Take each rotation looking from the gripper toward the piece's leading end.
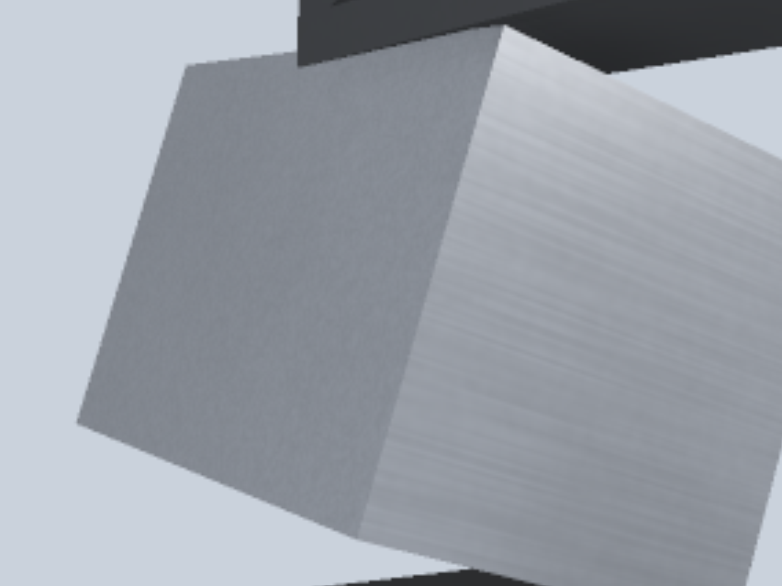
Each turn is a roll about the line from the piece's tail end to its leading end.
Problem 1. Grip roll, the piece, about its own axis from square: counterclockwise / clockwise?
Clockwise
